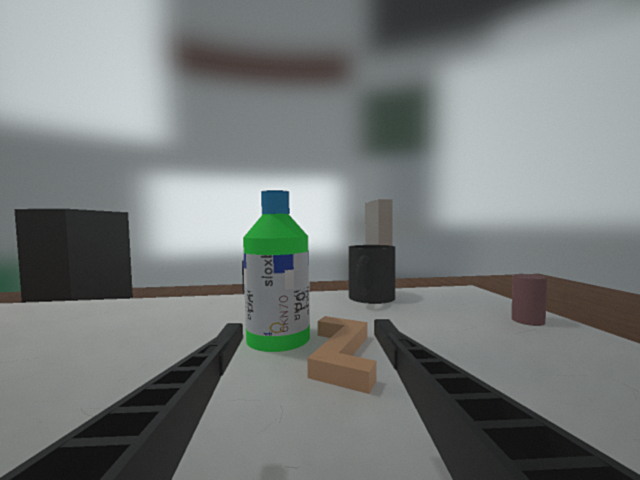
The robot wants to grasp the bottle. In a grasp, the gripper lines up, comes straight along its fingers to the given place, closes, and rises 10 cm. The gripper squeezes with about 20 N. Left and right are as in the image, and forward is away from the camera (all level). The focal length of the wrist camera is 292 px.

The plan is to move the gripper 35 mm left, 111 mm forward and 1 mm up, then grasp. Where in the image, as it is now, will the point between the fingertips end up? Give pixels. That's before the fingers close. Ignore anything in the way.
(275, 284)

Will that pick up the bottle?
No.

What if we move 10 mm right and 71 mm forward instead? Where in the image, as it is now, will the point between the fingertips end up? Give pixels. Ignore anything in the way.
(325, 295)

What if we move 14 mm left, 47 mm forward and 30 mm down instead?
(292, 346)
